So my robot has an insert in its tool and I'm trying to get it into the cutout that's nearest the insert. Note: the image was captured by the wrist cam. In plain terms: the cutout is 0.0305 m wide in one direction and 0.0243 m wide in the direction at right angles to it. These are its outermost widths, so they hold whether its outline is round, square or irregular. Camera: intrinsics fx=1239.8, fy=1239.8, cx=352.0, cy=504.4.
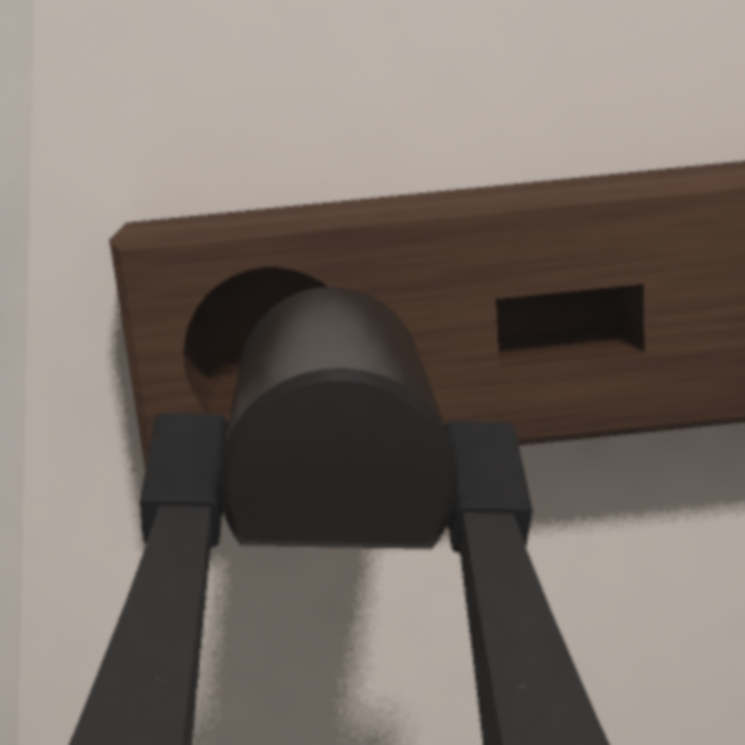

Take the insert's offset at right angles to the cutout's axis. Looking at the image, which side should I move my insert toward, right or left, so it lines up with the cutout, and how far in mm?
Left, 9.4 mm
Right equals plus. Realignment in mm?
-9.4 mm
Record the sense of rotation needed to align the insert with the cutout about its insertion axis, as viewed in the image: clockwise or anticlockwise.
anticlockwise
